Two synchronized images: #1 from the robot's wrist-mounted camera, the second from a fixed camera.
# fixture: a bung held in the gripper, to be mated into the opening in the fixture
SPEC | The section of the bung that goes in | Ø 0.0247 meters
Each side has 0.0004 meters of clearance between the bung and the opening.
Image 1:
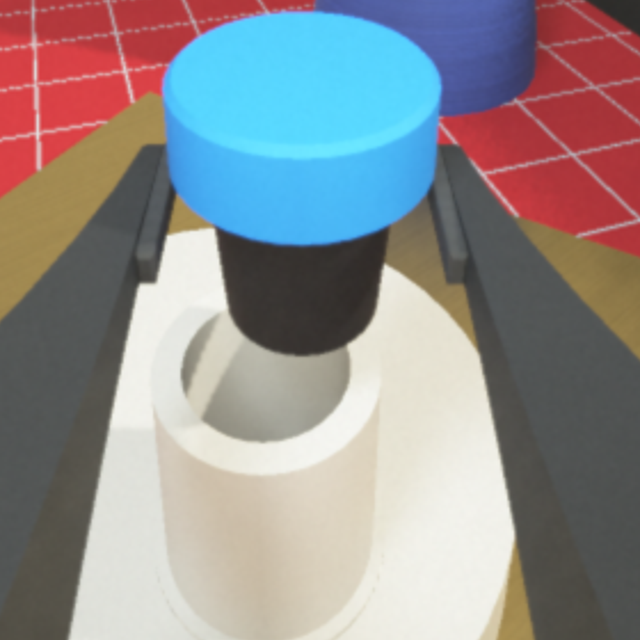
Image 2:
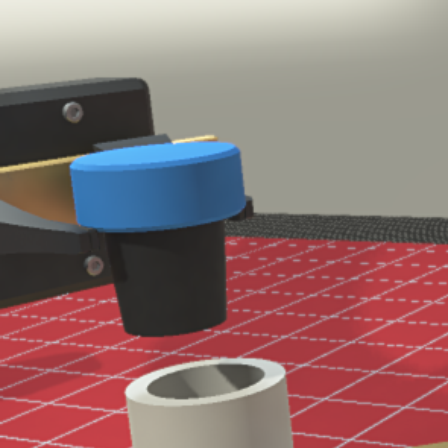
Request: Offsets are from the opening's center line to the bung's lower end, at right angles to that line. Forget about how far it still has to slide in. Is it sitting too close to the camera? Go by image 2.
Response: Yes

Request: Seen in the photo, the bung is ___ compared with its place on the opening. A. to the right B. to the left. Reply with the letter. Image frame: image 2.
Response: B
